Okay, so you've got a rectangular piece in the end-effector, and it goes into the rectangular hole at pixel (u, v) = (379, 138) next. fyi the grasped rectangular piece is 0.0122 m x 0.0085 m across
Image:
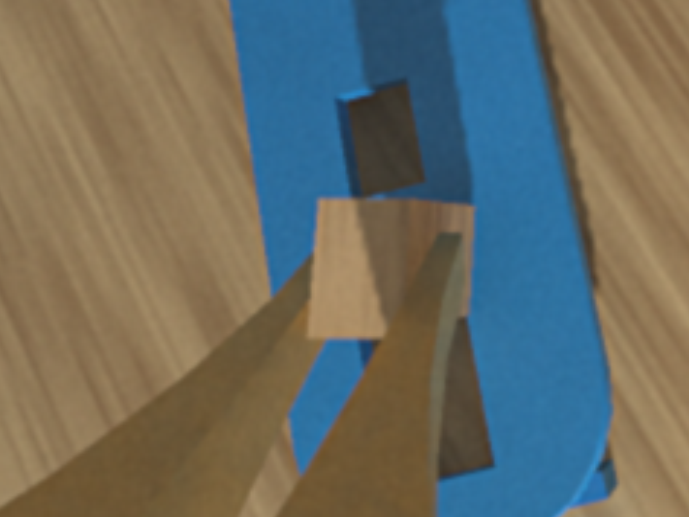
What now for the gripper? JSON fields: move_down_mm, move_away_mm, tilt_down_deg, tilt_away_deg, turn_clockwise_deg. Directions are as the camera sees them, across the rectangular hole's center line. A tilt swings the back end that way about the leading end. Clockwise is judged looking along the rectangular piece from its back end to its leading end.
{"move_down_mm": -13.6, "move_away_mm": 9.4, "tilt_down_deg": 1, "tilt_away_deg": 6, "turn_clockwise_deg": -14}
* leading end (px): (435, 259)
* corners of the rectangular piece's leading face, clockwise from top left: (402, 206), (474, 206), (469, 314), (395, 314)
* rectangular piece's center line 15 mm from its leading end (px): (400, 263)
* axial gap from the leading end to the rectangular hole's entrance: 2 mm
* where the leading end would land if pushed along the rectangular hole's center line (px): (440, 259)
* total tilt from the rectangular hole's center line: 6°
